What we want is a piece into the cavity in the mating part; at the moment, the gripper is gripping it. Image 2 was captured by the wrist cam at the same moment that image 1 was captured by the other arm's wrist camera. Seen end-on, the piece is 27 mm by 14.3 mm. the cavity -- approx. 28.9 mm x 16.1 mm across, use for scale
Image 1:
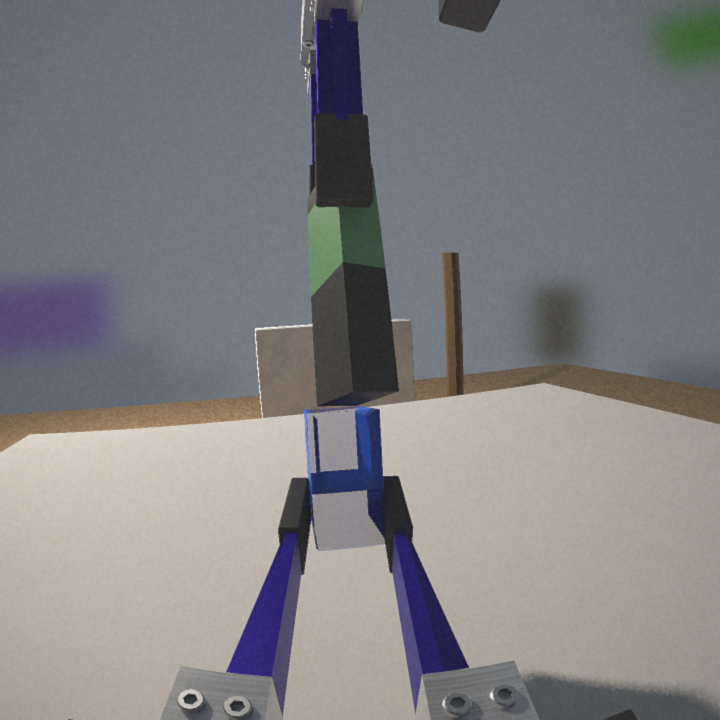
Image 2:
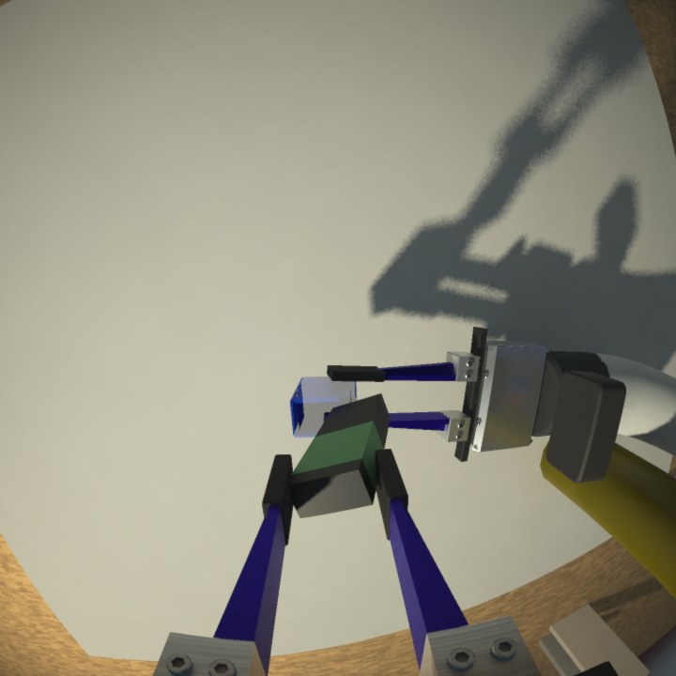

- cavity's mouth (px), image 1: [337, 409]
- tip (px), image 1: [355, 399]
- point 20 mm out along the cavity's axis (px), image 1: [334, 352]
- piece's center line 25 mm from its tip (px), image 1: [348, 320]
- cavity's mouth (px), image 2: [324, 417]
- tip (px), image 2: [361, 412]
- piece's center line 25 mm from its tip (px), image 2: [353, 431]
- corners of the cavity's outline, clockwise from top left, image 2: [296, 404], [350, 402], [351, 430], [298, 432]
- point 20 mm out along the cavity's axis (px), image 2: [321, 432]
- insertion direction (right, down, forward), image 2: [0.06, -0.16, 0.99]
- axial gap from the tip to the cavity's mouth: 3.4 mm
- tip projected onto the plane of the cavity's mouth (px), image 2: [361, 410]
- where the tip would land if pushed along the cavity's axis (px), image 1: [355, 411]
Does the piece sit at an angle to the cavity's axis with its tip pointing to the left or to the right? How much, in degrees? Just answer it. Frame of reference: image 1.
1° right
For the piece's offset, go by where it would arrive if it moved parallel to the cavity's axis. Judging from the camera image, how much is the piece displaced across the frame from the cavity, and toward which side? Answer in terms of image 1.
5.7 mm toward the right
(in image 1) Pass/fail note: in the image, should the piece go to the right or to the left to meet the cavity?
To the left
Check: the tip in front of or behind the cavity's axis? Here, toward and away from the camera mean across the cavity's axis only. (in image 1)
in front
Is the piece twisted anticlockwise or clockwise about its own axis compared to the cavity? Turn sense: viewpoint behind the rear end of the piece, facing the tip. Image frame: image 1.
anticlockwise
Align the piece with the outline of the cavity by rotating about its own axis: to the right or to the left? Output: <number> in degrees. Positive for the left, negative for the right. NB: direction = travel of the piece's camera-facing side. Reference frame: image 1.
17
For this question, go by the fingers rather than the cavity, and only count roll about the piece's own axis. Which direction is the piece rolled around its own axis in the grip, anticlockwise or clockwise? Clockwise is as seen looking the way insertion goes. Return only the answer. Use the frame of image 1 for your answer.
anticlockwise
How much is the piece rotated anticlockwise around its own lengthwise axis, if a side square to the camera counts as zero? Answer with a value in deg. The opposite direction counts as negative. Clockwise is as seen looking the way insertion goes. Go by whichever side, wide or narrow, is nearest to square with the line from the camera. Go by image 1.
26
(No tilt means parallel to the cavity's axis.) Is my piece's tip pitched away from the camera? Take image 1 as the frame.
No.
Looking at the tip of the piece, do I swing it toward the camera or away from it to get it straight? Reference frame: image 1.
Away
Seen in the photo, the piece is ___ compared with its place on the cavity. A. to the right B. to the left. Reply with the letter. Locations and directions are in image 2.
A
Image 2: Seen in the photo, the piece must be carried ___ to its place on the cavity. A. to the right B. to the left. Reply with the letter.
B
